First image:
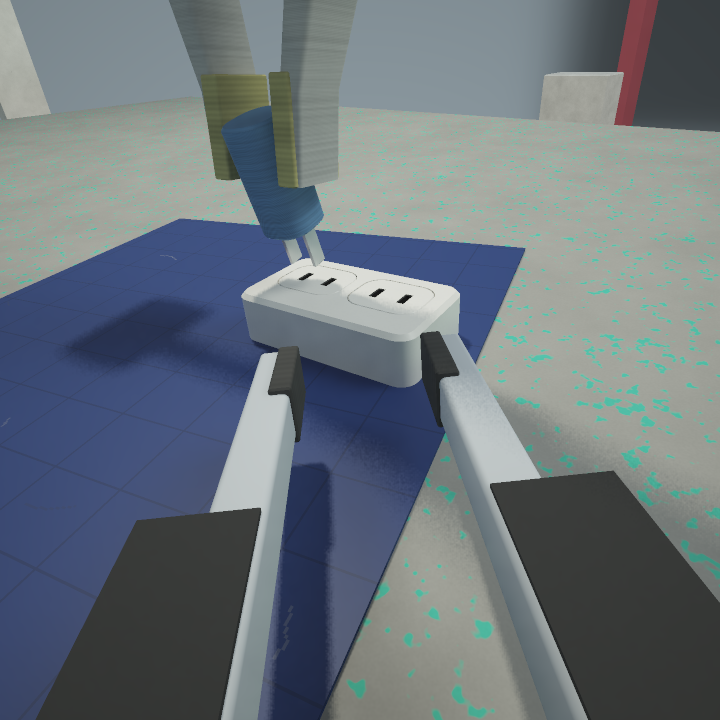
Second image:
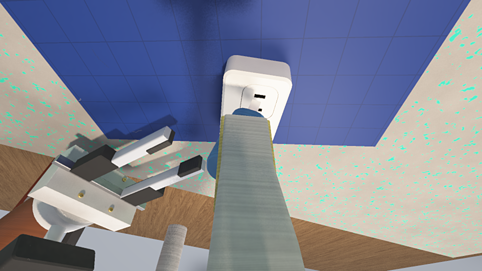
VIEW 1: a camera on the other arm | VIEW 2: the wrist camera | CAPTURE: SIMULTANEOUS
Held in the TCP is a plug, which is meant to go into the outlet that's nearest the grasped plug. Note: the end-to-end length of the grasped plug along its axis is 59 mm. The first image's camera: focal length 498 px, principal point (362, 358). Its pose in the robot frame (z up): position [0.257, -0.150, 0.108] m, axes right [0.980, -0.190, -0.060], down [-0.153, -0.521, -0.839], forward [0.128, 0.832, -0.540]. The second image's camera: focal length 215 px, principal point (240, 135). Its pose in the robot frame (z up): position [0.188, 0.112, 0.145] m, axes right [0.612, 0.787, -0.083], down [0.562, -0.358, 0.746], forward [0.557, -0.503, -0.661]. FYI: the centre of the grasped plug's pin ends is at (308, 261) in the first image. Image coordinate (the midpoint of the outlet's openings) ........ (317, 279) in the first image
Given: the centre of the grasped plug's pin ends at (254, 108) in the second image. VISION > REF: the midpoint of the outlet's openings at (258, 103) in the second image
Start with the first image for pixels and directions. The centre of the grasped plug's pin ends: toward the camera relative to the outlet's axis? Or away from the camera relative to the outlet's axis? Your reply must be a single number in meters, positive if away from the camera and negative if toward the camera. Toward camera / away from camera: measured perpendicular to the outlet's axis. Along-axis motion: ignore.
-0.0007
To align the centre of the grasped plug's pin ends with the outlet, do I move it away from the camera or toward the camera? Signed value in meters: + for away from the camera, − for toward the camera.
0.0007
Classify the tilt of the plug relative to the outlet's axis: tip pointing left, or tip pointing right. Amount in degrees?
Right, 12°
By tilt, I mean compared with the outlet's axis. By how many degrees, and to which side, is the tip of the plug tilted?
12° to the right
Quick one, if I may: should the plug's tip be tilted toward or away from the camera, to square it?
Toward
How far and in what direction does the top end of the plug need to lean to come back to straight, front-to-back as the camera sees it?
7° away from the camera
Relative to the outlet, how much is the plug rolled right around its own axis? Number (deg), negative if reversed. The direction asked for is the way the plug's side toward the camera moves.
-1
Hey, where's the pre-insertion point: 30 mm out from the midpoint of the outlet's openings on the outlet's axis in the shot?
(309, 209)
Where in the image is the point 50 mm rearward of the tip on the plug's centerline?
(263, 142)
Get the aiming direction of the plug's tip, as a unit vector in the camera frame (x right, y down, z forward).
[0.25, 0.73, 0.63]
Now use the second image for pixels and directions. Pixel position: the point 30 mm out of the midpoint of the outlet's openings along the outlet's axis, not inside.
(256, 133)
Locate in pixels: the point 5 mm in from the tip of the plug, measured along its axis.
(253, 112)
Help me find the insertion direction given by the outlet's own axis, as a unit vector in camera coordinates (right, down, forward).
[0.08, -0.75, 0.66]
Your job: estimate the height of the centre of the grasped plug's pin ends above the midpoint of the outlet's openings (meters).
0.0085 m
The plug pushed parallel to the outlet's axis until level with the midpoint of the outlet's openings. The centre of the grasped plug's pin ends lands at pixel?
(255, 100)
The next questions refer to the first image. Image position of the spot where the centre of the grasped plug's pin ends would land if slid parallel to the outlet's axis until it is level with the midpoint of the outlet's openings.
(310, 280)
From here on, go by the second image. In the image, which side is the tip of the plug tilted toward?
Right
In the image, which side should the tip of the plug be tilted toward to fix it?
Left
